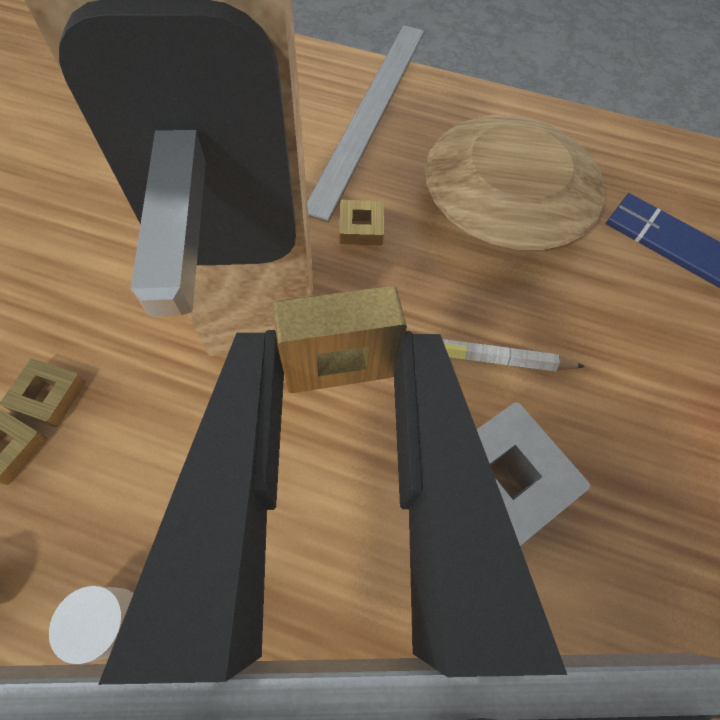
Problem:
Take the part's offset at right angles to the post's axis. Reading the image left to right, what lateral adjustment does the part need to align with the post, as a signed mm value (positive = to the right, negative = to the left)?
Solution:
-32.3 mm
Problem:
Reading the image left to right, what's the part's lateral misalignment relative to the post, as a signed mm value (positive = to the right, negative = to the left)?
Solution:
+32.3 mm
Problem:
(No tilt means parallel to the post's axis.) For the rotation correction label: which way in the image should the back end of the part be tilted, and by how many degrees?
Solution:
Left, 6.4°
